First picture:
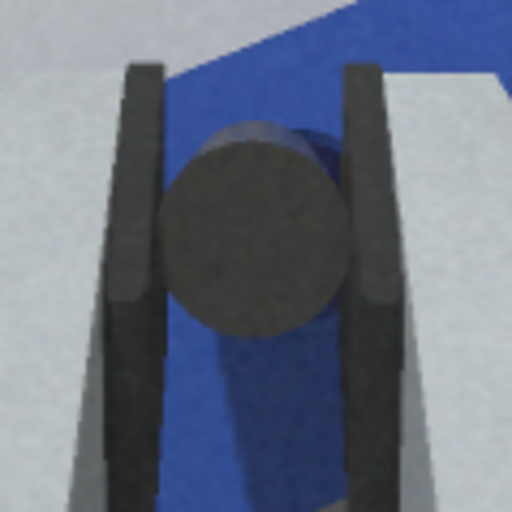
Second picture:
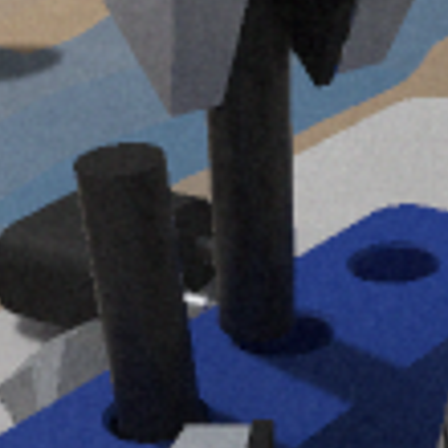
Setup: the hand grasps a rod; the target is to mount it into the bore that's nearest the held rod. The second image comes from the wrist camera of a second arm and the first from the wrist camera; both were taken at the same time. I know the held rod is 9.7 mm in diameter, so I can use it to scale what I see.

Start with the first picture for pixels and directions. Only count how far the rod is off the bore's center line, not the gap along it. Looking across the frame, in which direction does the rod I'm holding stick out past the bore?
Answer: To the left.
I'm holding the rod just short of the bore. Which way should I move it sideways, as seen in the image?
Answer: Right.
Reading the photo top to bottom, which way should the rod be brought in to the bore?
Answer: Toward the bottom
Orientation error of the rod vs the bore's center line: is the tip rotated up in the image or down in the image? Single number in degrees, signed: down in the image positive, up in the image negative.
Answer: -9.3
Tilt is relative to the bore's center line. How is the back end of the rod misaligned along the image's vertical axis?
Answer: Tilted down
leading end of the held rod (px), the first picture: (255, 190)
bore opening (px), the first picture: (296, 225)
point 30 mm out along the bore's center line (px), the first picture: (304, 170)
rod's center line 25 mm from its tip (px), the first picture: (254, 208)
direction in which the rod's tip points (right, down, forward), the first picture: [0.02, -0.01, 1.00]
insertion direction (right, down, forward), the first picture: [0.02, 0.15, 0.99]
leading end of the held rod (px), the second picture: (257, 319)
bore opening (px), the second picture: (286, 331)
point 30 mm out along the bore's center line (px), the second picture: (261, 98)
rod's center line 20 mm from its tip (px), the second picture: (251, 177)
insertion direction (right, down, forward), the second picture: [0.08, 0.85, 0.51]
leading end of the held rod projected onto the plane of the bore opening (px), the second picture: (258, 331)
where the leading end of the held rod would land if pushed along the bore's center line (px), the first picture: (255, 193)
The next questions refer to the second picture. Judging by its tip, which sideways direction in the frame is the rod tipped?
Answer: Left
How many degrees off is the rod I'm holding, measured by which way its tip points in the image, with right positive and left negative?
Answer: -3.8°
